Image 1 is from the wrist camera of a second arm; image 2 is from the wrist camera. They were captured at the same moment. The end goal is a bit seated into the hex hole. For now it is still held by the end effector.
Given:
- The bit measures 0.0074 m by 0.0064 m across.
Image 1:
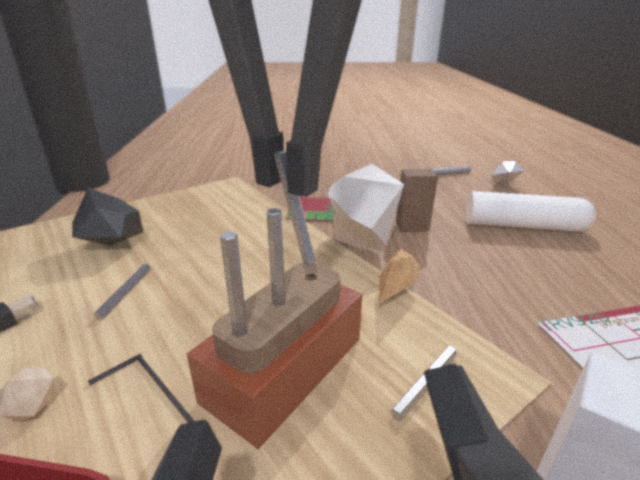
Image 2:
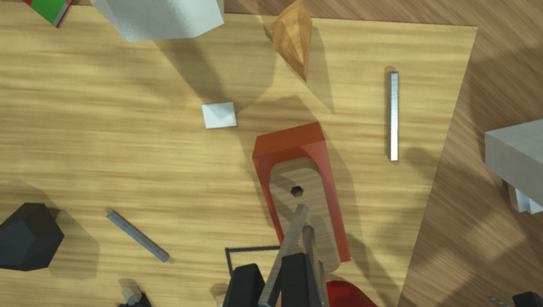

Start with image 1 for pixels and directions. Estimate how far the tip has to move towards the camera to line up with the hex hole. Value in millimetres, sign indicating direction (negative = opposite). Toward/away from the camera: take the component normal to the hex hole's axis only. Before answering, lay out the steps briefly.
Image 1: tip at [309, 262], hex hole at [311, 277]
Image 2: tip at [303, 208], hex hole at [297, 191]
Let g be the gap along the axis, d the offset away from image 1's camera, and s the offset to the right in image 1
s ≈ -0.7 mm
In image 1 it looks 7.7 mm out along the axis: 0.82 g + 0.57 d = 7.7
In image 2 it looks 9.1 mm out along the axis: 0.52 g - 0.59 d - 0.62 s = 9.1
Solving: g = 12.2 mm, d = -4.0 mm
=> -4.0
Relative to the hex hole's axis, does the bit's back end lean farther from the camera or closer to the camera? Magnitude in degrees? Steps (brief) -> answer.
If it were straight, the bit would be seen about 57° from end-on
It's seen about 68° from end-on
Its back end leans 68 - 57 = 11° farther from the camera, so its tip points closer to the camera
=> farther, 11°
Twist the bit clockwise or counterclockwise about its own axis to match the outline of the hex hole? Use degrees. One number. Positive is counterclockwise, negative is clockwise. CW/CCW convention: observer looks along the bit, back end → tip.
-3
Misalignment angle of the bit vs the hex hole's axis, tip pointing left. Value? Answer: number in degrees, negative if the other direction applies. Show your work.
Tip at [309, 262]
50 mm back along its center line: [286, 173]
If it were straight, that would be at [309, 176]
The difference has a component of 23.4 px left
At about 2.03 px/mm, that's 23.4 / 2.03 = 11.5 mm
Its back end leans asin(11.5 / 50) = 13° that way, so its tip points right
=> -13
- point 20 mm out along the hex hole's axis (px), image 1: [311, 246]
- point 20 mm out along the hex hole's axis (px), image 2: [298, 212]
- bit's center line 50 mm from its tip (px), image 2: [274, 284]
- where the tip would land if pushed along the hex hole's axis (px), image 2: [301, 196]
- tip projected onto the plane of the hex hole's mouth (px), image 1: [310, 281]
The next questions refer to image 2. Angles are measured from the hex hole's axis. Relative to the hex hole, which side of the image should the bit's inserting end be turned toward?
Left
